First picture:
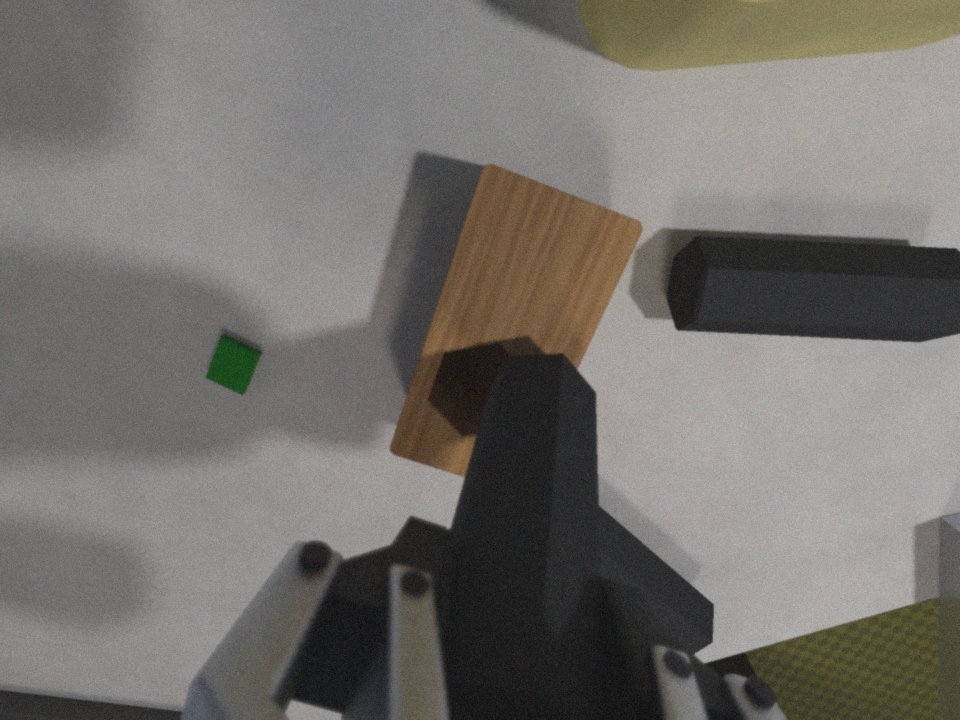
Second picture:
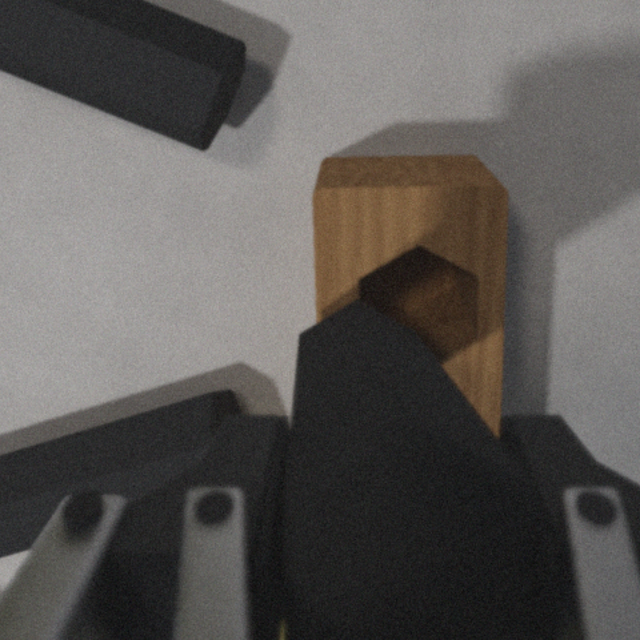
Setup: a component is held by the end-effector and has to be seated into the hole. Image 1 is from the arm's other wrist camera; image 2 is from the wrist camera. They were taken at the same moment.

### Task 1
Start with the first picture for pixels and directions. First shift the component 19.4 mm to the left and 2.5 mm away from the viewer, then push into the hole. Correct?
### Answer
No. Swing the component's back end 10.2 degrees to the right and 12.4 degrees toward the viewer, pivoting on its tip. Then make that move, and push it straight in.
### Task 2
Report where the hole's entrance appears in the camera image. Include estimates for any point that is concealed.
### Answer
(480, 391)
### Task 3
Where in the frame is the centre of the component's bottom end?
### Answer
(540, 391)
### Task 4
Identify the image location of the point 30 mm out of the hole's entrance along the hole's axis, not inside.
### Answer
(477, 437)
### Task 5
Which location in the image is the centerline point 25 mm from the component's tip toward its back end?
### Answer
(533, 447)
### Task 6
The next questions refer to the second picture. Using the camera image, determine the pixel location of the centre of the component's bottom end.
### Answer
(357, 365)
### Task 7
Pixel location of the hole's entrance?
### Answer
(419, 310)
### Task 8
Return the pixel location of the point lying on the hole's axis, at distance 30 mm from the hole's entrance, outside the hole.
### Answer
(432, 371)
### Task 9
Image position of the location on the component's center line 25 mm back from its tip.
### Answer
(365, 395)
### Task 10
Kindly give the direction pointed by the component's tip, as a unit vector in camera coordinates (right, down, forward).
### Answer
[-0.07, 0.06, 1.00]
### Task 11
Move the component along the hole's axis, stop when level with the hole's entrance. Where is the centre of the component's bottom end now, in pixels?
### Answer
(357, 347)
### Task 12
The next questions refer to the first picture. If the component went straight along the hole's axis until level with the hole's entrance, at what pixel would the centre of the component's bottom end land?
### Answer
(537, 380)
